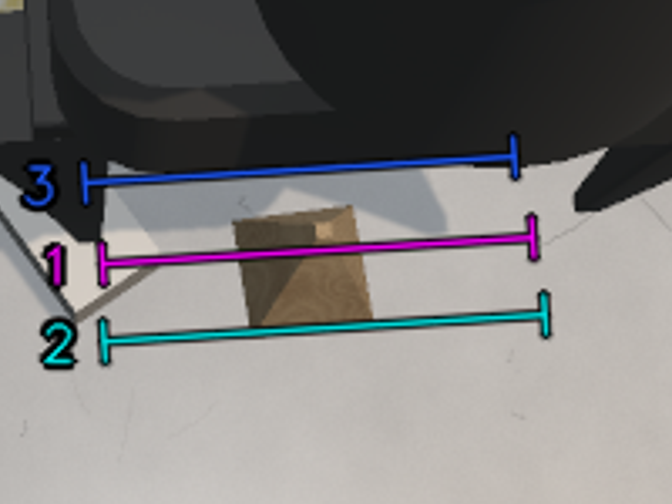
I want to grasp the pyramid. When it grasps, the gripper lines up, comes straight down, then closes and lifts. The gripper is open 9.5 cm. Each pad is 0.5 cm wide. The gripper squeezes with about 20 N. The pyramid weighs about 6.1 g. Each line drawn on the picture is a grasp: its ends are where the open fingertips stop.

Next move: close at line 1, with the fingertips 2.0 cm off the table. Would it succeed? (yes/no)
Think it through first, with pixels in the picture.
Open fingertips: [102, 264] and [532, 237]
Way in: clear.
The fingers overlap it by 1.3 cm from their tips.
Width at the pads: 1.3 cm
Once gripped, the pads press on it about 20° from head-on.
Weight: about 6.1 g
Center of mass: [308, 260], 0.1 cm horizontally from the middle of where it's gripped
The pads can hold that.
Answer: yes
